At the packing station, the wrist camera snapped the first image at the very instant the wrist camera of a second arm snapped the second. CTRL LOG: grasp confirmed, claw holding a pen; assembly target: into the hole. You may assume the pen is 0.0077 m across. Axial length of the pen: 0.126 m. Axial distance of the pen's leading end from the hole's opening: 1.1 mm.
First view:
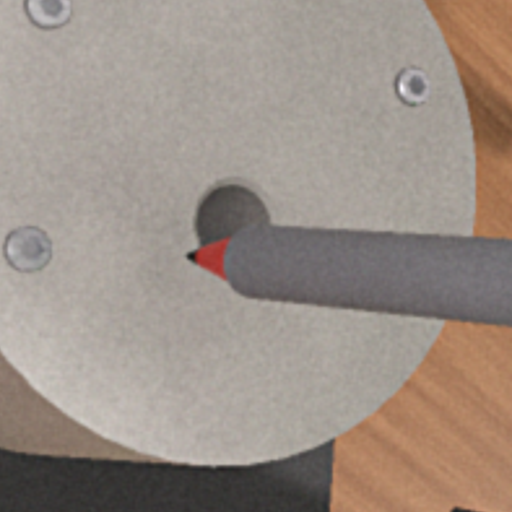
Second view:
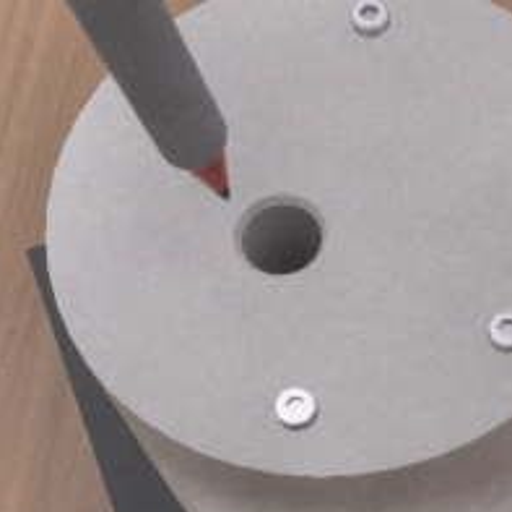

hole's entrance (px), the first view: (238, 225)
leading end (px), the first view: (189, 256)
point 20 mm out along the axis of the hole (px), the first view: (337, 211)
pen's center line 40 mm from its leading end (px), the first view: (432, 276)
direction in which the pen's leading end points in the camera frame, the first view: [-0.72, -0.06, 0.69]
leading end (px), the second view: (227, 197)
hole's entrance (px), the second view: (280, 235)
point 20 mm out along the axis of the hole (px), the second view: (240, 113)
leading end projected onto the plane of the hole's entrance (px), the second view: (229, 203)
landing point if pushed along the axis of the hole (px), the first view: (184, 256)

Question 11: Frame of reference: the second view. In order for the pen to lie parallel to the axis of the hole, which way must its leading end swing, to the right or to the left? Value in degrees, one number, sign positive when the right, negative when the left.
-5

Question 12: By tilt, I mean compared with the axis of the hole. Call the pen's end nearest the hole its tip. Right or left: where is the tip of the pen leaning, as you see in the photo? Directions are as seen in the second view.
right

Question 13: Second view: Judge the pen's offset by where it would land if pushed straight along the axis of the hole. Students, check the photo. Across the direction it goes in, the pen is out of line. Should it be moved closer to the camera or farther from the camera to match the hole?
Closer

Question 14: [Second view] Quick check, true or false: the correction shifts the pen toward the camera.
True

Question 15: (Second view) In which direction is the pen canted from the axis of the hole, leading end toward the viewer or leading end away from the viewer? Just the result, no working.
away

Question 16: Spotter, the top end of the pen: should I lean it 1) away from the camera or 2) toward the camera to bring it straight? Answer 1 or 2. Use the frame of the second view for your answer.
1

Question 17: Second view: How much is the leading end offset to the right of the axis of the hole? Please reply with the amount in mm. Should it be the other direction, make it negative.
-4.3

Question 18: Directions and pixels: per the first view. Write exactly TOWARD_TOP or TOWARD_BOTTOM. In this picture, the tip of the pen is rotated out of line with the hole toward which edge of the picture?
TOWARD_TOP
